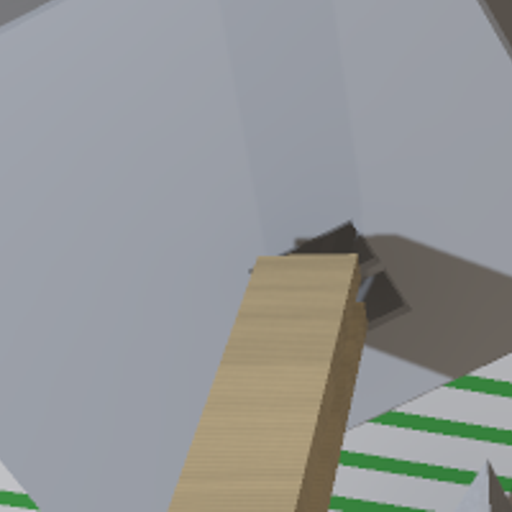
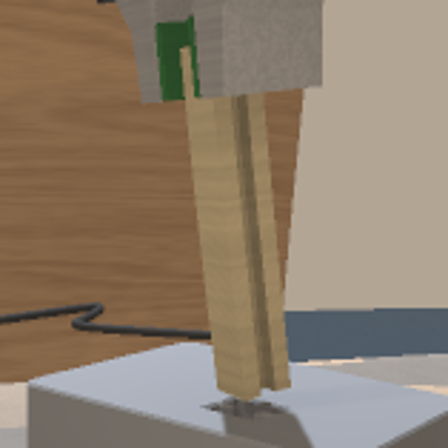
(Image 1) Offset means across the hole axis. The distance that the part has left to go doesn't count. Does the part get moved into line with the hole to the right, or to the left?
right

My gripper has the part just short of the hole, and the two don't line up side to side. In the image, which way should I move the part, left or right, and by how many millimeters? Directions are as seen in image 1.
Right, 1.9 mm

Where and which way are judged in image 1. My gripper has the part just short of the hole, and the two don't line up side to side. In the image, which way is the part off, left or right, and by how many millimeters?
Left, 1.9 mm

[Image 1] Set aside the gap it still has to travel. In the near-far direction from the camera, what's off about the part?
It's too near the camera.

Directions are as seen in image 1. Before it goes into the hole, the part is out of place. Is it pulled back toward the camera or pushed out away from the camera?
Pulled back

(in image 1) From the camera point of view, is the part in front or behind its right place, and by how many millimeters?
In front, 2.0 mm

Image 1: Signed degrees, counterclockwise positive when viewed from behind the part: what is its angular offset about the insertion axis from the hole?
-25

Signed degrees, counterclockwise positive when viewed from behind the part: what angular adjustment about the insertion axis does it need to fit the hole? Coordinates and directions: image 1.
+25

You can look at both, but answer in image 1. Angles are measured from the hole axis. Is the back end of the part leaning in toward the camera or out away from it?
away

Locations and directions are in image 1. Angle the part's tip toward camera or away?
away
